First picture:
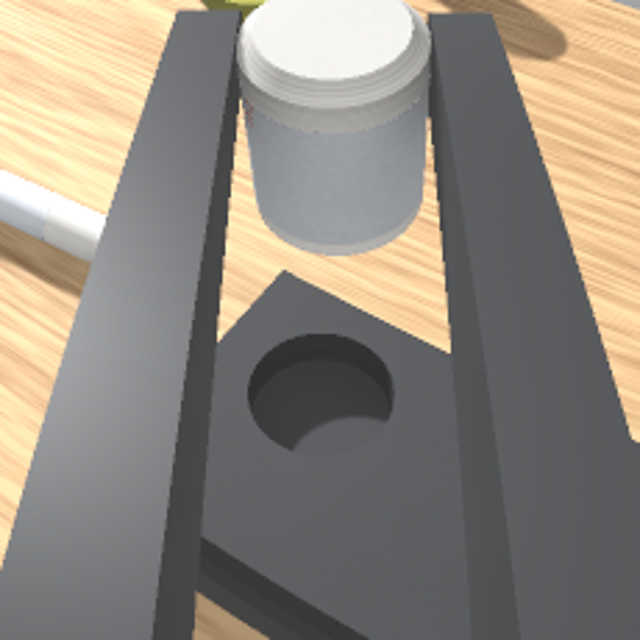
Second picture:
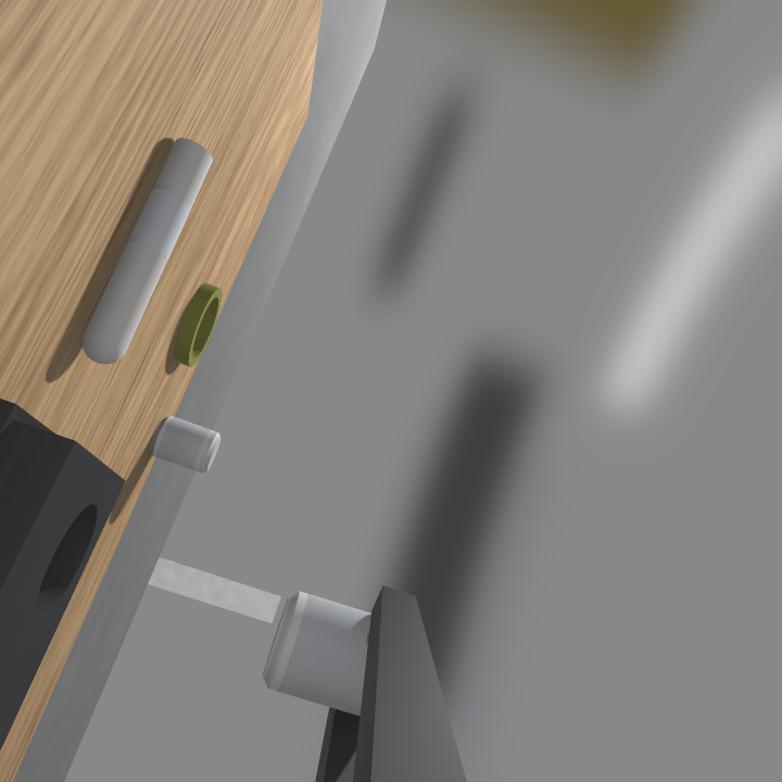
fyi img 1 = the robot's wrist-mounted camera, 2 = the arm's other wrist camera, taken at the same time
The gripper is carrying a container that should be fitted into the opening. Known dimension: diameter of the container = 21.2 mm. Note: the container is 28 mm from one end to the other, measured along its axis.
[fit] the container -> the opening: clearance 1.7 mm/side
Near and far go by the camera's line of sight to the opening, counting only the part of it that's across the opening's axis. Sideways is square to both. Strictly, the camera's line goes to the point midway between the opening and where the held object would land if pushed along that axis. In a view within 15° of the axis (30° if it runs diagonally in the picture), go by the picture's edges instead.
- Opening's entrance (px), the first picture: (321, 392)
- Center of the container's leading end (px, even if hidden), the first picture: (339, 199)
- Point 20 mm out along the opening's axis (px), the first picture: (321, 323)
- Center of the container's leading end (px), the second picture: (275, 635)
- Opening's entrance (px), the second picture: (68, 558)
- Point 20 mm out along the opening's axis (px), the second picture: (158, 586)
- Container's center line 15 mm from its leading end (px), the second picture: (338, 654)
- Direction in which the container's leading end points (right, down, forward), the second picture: [-0.94, -0.32, -0.07]
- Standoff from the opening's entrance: 48.3 mm
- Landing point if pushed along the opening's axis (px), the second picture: (64, 569)
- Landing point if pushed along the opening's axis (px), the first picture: (334, 397)
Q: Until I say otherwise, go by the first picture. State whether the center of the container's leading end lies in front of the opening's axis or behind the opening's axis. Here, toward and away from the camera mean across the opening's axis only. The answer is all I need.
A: In front
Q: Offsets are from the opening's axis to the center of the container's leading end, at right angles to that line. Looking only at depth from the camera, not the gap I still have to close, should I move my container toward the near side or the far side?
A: Toward the far side.
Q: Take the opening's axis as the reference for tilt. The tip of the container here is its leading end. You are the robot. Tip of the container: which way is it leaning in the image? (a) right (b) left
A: a
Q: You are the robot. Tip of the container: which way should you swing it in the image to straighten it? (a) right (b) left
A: b
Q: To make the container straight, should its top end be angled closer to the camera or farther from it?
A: It should be angled farther from the camera.
